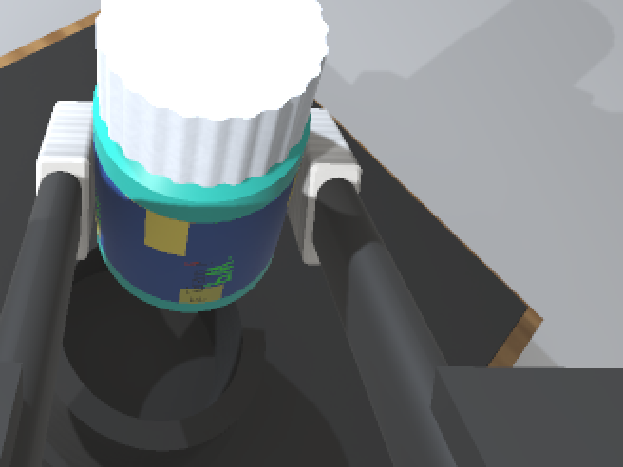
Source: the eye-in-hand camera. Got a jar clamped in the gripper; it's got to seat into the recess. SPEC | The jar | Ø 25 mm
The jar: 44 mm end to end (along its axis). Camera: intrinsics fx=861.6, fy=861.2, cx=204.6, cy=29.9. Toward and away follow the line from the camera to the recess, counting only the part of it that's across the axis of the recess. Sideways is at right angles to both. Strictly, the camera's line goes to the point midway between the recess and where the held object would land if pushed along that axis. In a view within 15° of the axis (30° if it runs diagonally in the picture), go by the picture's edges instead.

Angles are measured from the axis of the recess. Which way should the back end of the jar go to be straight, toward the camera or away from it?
Away from the camera, by 11°.
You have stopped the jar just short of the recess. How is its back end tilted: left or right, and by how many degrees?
Left, 12°
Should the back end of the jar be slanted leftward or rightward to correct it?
It should be slanted rightward.
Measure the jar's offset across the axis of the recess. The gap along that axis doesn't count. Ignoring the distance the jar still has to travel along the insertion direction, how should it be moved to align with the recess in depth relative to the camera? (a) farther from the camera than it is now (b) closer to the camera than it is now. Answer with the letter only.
b
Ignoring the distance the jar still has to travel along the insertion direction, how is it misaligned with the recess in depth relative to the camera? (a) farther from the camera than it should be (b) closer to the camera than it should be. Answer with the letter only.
a
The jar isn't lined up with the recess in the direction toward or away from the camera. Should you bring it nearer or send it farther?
Nearer
